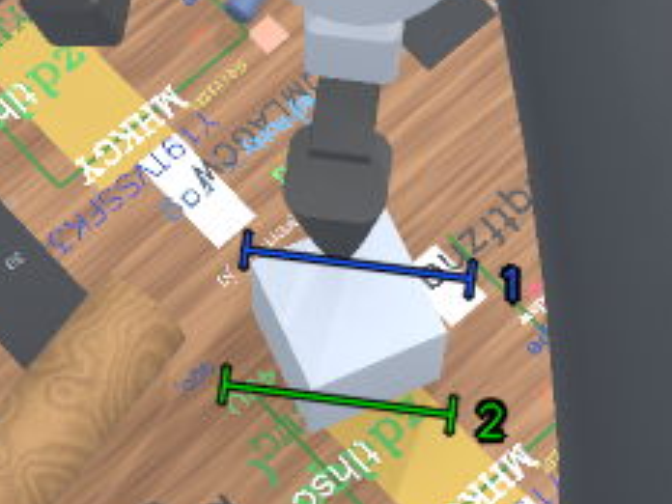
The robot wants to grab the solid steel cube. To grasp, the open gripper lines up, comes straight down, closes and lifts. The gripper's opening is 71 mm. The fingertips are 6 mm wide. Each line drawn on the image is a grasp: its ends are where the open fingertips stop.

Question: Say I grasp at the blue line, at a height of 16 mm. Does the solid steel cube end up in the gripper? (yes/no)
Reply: no
